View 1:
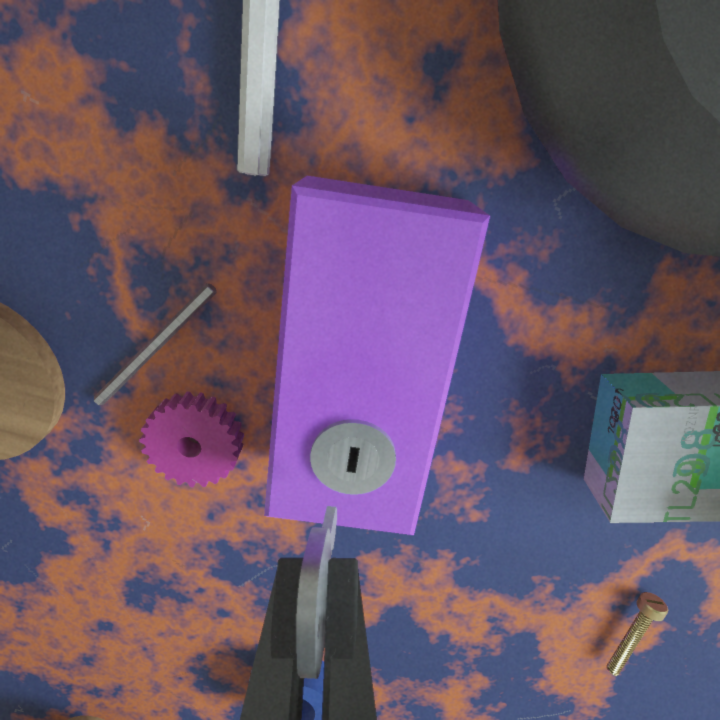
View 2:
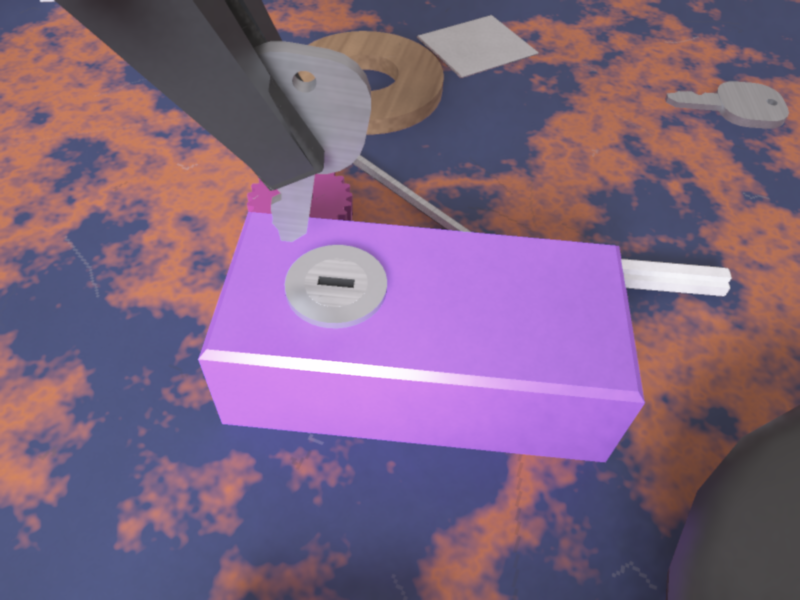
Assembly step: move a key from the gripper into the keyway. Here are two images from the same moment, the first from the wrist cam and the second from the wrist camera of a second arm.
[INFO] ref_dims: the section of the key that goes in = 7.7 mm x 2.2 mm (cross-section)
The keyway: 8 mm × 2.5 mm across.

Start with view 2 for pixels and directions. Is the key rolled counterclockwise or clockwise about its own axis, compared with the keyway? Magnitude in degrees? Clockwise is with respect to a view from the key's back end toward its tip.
counterclockwise, 7 deg
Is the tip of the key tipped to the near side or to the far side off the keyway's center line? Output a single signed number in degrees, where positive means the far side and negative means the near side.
-1
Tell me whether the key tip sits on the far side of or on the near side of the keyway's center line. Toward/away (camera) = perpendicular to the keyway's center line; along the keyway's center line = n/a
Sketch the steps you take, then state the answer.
View 2: tip at [286, 237], keyway at [336, 282]
View 1: tip at [332, 513], keyway at [353, 459]
Let g be the gap along the axis, d the offset away from view 2's camera, and s the offset to the right in view 2
s ≈ -9.4 mm
In view 2 it looks 10.0 mm out along the axis: 0.64 g + 0.76 d + 0.04 s = 10.0
In view 1 it looks -4.3 mm across the axis (right is positive): -0.99 d - 0.16 s = -4.3
Solving: g = 9.3 mm, d = 5.9 mm
Final answer: far side
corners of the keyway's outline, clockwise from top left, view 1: [350, 446], [360, 447], [355, 473], [346, 471]
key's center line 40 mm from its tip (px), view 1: [308, 634]
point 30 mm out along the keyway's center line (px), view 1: [347, 544]
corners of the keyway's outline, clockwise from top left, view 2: [318, 276], [355, 279], [353, 288], [316, 285]
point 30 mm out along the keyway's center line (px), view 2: [329, 175]
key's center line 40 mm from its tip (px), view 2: [306, 65]
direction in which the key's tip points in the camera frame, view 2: [-0.21, 0.64, 0.74]
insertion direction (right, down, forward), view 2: [-0.04, 0.62, 0.78]
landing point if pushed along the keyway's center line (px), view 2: [290, 266]
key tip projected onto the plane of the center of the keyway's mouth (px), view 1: [335, 490]
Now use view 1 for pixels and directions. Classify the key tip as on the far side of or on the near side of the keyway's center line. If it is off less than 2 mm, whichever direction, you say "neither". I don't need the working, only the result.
far side
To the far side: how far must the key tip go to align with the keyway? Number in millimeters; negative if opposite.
-10.4
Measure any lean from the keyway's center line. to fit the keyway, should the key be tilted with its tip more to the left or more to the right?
left
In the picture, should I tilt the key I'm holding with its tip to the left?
Yes
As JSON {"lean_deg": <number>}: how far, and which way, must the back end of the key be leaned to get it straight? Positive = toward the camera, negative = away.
{"lean_deg": -10}
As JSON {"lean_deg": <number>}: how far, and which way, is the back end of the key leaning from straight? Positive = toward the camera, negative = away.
{"lean_deg": 10}
